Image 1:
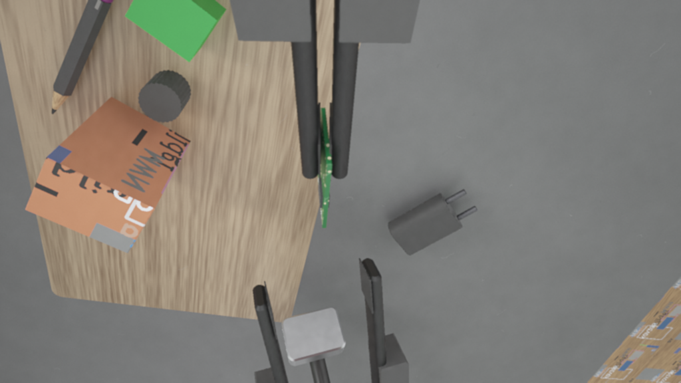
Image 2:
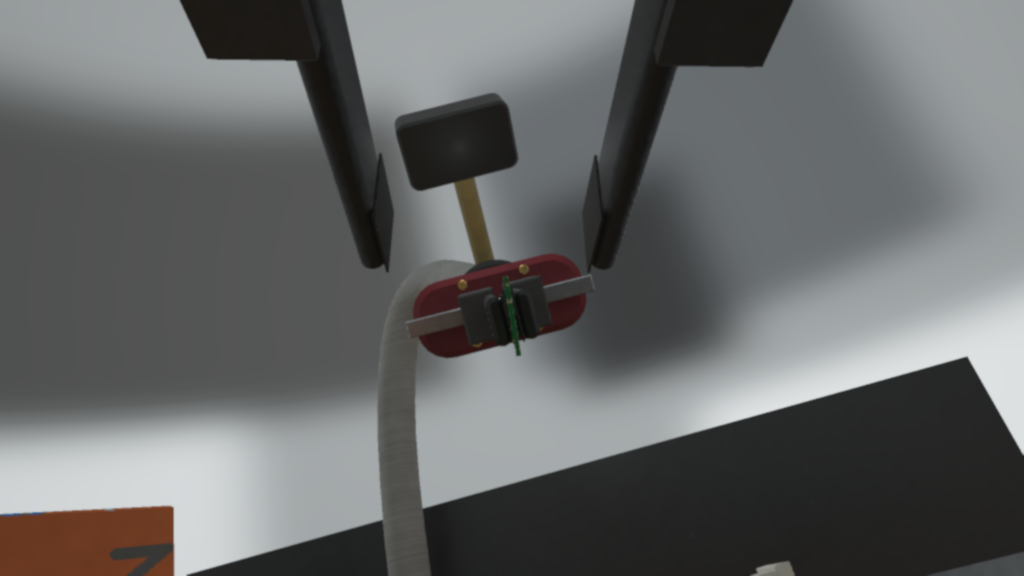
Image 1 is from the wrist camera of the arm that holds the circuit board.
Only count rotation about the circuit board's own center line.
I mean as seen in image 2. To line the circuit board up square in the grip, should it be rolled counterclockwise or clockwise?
Counterclockwise
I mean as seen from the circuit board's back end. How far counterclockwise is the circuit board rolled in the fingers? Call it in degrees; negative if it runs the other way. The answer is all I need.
5
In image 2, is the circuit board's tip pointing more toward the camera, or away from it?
Toward
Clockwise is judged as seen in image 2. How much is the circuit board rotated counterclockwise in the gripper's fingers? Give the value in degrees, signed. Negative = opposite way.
-5
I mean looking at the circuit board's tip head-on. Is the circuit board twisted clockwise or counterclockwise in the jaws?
Clockwise
